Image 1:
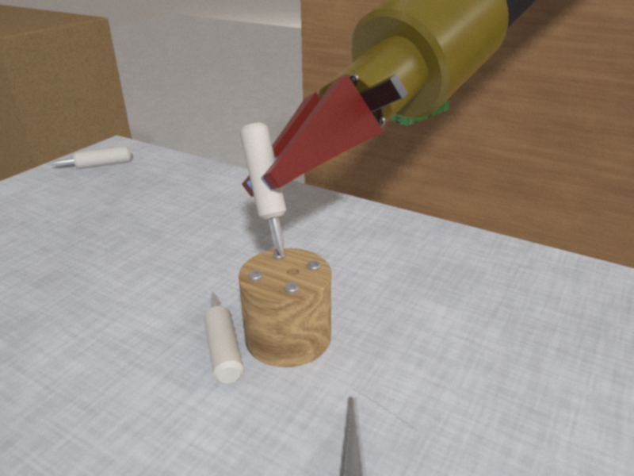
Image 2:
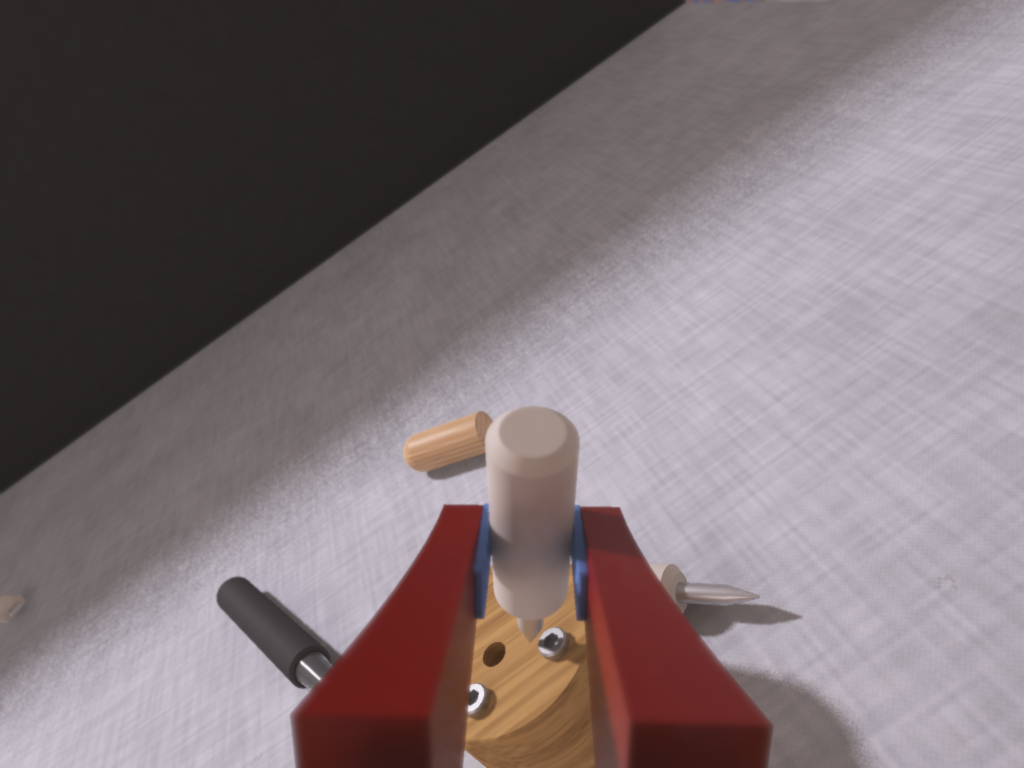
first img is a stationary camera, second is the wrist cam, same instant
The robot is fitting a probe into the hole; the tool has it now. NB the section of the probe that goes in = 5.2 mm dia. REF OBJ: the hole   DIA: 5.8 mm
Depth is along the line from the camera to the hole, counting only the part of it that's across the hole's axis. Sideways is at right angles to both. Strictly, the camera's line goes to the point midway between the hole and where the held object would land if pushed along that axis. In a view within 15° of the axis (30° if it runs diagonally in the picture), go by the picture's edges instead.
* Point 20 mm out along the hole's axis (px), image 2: (442, 603)
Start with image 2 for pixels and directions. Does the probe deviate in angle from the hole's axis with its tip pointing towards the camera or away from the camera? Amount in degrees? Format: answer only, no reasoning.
26° away
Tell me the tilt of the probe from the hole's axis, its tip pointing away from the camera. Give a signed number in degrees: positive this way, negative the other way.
+26
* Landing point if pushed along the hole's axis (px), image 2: (535, 646)
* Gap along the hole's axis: 2.2 mm
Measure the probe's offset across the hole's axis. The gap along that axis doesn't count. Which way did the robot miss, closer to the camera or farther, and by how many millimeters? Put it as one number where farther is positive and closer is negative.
-7.4 mm
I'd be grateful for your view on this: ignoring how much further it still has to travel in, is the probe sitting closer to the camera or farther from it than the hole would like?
closer
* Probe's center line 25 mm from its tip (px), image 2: (530, 577)
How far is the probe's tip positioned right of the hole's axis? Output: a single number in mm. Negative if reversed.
+7.1
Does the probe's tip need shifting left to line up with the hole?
Yes
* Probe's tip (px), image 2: (530, 641)
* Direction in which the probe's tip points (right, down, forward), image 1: [0.22, 0.98, 0.05]
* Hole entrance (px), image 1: (293, 271)
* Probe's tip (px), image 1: (282, 257)
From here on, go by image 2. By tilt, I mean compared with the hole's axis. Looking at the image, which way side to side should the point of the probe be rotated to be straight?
Right
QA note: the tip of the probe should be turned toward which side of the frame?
Right
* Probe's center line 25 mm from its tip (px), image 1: (271, 207)
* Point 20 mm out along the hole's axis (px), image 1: (291, 235)
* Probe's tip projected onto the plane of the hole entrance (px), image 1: (282, 261)
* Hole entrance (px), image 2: (494, 654)
